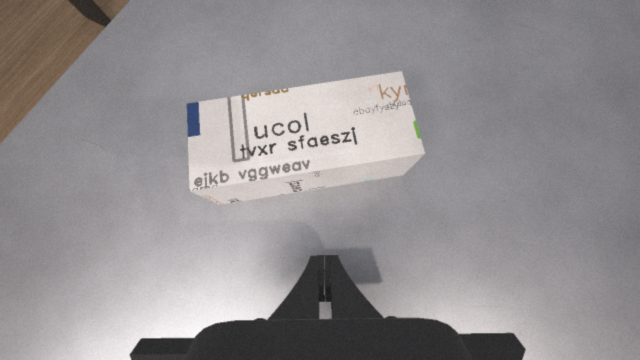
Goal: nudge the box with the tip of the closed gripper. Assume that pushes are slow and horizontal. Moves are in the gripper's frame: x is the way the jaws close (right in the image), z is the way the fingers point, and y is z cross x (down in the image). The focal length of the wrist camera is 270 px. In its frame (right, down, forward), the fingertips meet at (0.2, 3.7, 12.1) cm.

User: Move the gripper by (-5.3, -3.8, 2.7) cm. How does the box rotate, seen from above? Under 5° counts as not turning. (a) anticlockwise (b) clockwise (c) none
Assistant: b

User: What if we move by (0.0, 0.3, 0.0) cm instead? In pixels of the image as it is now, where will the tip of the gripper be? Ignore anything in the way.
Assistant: (324, 268)
